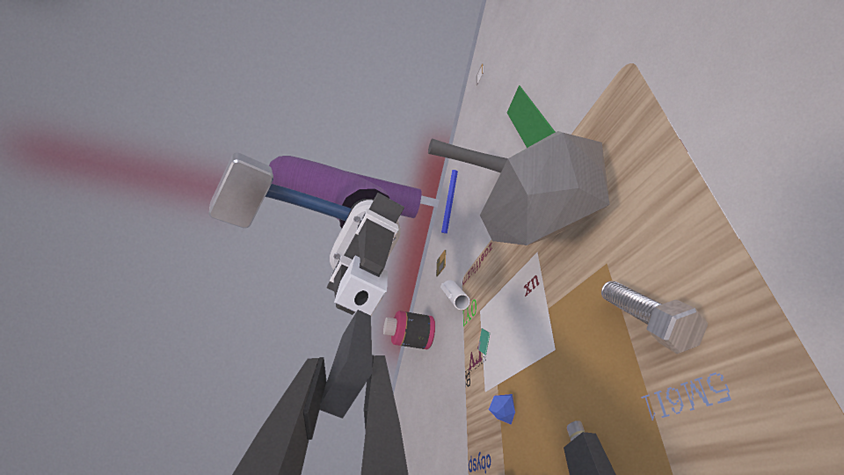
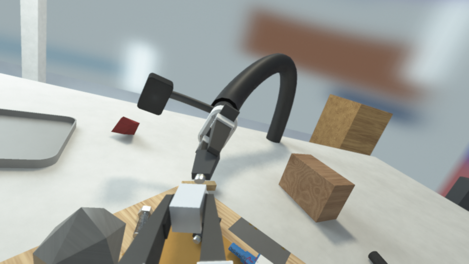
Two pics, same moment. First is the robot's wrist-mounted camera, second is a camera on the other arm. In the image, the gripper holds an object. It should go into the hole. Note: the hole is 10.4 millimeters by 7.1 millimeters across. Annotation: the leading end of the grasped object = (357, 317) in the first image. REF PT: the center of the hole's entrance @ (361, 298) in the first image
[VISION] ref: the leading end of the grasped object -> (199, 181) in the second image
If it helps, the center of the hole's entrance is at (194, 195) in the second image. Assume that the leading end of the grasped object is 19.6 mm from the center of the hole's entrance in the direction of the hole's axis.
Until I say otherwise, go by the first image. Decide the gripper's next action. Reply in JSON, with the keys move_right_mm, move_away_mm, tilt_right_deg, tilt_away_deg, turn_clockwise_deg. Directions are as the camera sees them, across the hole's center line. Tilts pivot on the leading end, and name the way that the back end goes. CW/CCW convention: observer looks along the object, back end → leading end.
{"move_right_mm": 0.0, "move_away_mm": 0.0, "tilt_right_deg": 0, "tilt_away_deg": 0, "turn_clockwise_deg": 0}
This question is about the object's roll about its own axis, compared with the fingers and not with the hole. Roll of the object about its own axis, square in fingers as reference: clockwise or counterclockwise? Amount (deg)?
Clockwise, 31°
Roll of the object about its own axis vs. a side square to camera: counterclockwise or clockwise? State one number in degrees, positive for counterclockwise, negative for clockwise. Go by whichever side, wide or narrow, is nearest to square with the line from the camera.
-18
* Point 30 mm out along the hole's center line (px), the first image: (355, 329)
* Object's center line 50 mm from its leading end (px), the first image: (344, 389)
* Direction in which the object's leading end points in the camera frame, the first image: [-0.06, -0.35, 0.93]
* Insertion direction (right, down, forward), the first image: [-0.06, -0.36, 0.93]
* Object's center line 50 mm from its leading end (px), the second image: (208, 154)
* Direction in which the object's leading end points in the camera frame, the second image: [-0.04, 0.37, -0.93]
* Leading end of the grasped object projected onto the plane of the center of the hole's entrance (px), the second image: (194, 195)
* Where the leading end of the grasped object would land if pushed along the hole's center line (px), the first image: (361, 298)
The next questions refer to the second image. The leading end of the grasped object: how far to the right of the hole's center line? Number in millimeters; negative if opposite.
0.0
